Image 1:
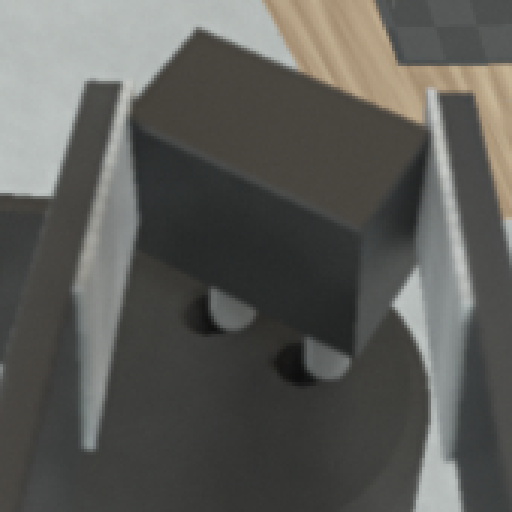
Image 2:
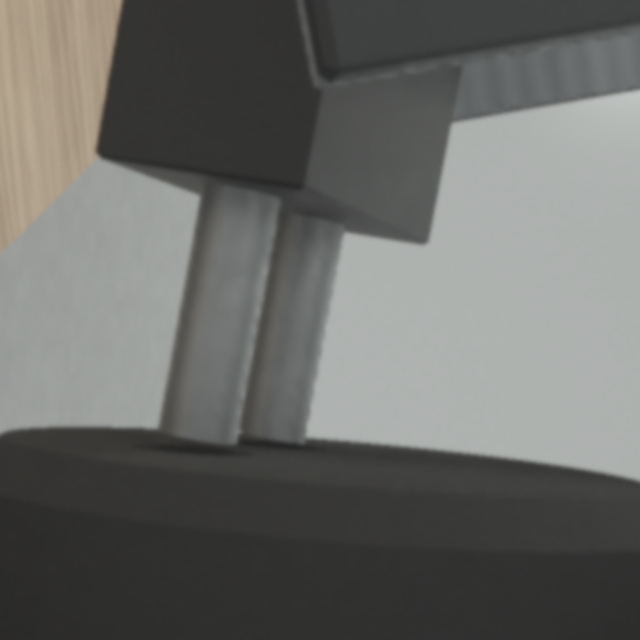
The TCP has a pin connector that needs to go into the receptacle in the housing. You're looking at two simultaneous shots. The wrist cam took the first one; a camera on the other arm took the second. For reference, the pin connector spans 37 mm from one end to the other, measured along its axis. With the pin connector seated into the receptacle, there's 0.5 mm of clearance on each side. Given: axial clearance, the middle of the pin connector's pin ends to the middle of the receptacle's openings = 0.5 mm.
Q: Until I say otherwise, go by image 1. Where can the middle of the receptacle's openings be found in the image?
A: (254, 335)
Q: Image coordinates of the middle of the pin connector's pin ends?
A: (279, 335)
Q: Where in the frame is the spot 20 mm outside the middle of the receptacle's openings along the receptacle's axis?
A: (256, 214)
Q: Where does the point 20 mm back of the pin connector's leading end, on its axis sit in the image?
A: (277, 229)
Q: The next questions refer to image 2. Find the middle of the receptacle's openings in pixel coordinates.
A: (235, 447)
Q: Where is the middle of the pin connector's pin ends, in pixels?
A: (236, 436)
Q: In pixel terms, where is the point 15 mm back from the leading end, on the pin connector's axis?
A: (278, 205)
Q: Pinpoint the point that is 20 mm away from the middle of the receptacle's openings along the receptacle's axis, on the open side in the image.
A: (261, 124)
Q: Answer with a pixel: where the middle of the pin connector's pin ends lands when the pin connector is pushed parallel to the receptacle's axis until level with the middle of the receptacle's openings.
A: (235, 444)
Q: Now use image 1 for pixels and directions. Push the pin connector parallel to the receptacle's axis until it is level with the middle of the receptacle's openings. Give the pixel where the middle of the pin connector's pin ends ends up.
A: (279, 338)
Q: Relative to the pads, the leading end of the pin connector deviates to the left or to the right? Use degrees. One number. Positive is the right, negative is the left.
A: 2
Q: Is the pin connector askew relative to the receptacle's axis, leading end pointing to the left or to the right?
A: Right
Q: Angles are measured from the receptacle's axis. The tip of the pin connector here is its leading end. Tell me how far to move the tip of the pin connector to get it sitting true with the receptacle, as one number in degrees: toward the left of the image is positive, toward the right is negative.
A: 2°
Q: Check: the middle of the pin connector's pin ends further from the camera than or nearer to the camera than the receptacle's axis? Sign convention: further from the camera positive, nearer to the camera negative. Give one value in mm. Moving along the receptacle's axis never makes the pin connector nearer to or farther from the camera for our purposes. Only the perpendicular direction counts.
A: -0.3
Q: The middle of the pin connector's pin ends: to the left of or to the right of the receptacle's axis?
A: Right
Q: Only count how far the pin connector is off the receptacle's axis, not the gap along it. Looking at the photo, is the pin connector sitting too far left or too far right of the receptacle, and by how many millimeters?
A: Too far right, 2.7 mm
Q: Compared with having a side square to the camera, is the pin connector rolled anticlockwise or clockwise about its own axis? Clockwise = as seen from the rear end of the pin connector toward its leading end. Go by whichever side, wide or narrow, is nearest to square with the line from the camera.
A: Clockwise
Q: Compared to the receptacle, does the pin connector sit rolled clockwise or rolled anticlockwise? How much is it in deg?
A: 1° anticlockwise
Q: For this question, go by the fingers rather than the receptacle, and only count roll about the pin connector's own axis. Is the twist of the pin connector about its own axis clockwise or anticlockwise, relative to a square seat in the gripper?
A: Clockwise
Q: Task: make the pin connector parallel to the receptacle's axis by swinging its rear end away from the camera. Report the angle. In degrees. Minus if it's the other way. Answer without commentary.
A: 6
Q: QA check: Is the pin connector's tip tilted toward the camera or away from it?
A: The tip is tilted 6° away from the camera.
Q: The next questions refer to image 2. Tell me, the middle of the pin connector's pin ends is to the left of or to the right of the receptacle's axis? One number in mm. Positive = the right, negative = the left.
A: 0.0
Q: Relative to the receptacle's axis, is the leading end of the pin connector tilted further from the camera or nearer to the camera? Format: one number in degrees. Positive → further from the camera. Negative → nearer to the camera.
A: 1
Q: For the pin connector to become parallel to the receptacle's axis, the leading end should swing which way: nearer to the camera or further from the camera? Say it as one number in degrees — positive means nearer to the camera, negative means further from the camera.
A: 1
